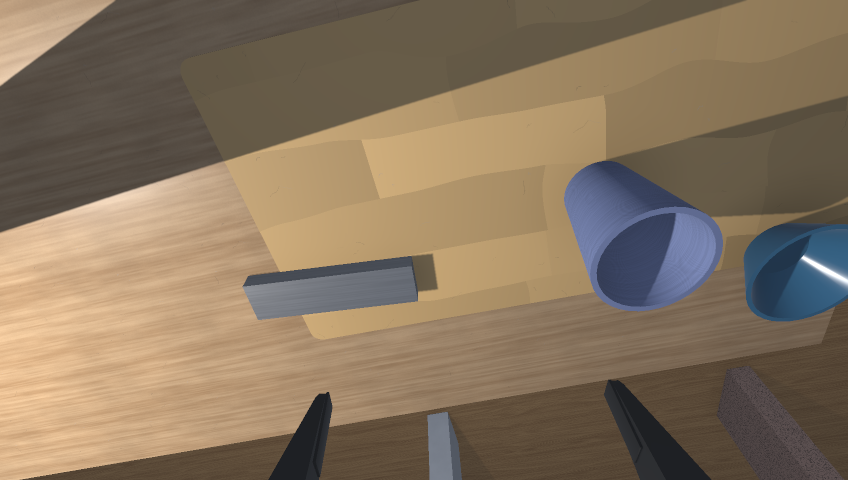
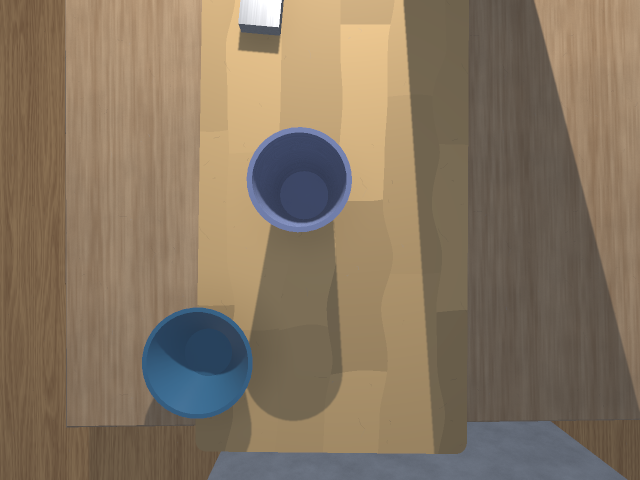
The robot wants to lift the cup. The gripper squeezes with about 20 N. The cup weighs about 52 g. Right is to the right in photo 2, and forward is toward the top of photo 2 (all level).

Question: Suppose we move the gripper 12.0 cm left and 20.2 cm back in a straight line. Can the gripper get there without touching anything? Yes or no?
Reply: Yes
